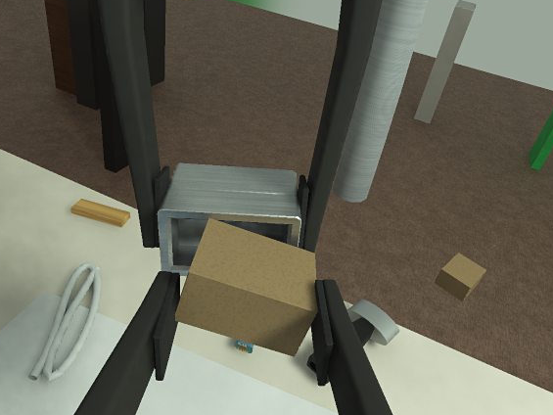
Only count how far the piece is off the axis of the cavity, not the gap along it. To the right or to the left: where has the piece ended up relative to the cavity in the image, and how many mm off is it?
To the right, 11 mm

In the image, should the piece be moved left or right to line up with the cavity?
Left

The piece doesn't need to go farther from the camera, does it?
No, it doesn't.

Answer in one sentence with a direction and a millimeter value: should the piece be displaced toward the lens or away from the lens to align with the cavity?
It should be displaced 2 mm toward the lens.

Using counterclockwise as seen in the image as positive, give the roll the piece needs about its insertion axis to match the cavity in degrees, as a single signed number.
15.3

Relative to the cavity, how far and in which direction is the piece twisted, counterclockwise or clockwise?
It's twisted 15.3° clockwise.

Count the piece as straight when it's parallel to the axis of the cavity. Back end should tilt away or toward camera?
away

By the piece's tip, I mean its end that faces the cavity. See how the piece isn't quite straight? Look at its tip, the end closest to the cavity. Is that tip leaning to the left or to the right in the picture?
Right

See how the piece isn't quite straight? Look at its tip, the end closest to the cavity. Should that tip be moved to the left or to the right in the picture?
Left

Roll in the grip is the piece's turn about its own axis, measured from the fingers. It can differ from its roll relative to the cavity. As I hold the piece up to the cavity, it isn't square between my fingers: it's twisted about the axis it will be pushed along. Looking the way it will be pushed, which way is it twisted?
Clockwise
